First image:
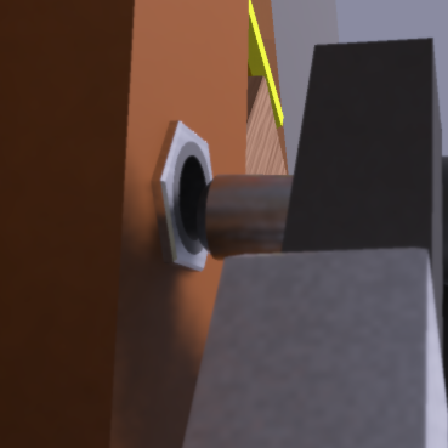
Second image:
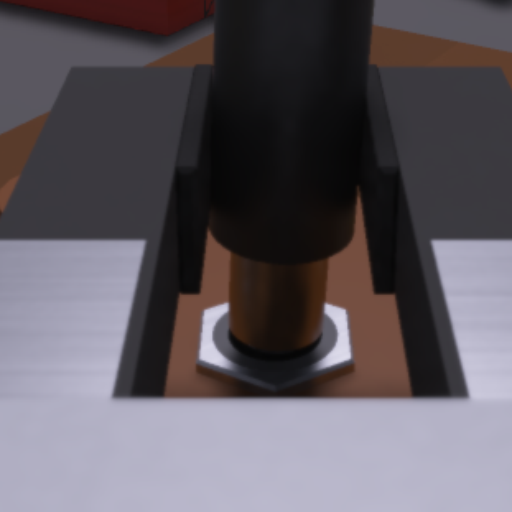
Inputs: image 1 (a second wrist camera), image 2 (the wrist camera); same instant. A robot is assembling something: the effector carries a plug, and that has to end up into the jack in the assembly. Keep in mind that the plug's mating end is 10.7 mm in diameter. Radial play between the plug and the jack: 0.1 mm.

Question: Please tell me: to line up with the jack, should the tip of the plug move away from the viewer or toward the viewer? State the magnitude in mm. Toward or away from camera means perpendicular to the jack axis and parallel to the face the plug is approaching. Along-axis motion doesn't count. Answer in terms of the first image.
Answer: Away, 2.2 mm

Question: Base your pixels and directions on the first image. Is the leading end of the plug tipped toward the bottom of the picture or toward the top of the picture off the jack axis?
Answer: Up

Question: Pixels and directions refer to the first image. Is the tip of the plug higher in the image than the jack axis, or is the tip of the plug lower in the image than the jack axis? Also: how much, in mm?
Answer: Lower, 2.5 mm
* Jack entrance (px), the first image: (193, 197)
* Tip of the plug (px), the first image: (206, 216)
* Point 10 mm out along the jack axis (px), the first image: (270, 194)
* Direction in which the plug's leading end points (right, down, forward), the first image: [-1.00, -0.01, 0.07]
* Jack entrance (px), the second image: (275, 333)
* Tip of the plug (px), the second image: (275, 333)
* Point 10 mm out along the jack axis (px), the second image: (274, 257)
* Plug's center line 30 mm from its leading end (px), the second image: (289, 87)
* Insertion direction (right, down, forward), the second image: [0.00, 0.93, 0.36]
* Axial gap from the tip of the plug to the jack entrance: 2.3 mm
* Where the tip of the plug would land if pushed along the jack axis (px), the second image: (275, 350)
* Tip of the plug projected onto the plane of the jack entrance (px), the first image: (188, 217)

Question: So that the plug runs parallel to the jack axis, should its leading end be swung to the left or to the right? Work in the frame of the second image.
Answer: Right

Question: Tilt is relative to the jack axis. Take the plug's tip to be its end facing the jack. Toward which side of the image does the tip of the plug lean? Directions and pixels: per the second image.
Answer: Left

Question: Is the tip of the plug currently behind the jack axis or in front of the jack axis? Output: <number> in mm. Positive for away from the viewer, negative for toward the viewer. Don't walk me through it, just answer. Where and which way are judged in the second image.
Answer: -3.3

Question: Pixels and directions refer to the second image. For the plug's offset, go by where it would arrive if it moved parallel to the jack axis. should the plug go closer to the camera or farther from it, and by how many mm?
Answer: farther from the camera, 3.3 mm
